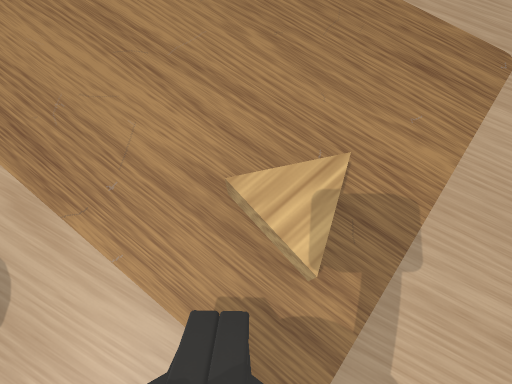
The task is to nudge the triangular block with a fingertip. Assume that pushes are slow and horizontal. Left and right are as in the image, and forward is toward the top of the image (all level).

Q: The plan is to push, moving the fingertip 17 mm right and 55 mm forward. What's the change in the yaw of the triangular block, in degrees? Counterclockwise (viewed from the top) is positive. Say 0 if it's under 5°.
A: -27
